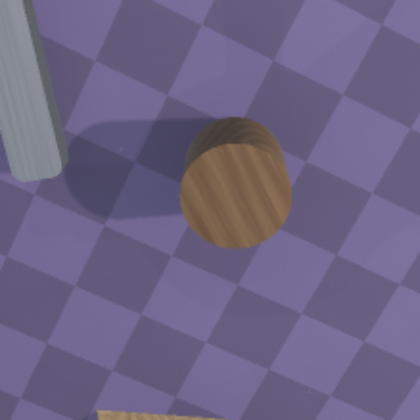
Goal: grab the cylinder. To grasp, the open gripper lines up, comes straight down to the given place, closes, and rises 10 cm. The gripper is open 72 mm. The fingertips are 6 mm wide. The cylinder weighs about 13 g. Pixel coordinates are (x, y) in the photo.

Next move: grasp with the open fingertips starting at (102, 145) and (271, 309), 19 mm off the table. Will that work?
No
